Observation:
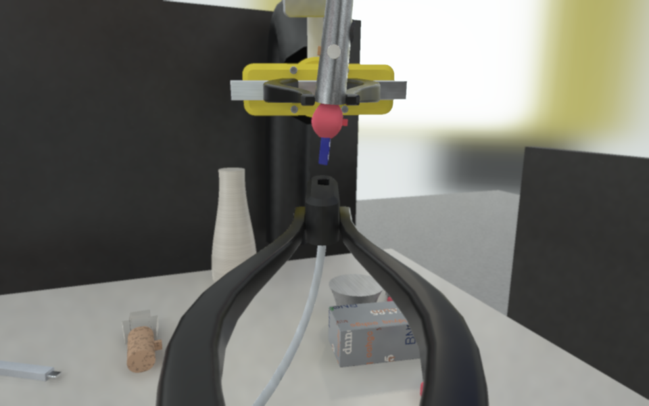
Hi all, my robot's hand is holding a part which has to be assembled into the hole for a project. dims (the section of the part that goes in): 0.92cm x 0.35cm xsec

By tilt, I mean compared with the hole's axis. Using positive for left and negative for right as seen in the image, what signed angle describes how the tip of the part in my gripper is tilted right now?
6°
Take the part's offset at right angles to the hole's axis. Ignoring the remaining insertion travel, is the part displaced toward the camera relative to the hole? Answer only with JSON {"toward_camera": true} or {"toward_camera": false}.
{"toward_camera": true}
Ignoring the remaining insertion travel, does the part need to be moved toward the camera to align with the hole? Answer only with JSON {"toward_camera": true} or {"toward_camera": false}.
{"toward_camera": false}
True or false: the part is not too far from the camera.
True
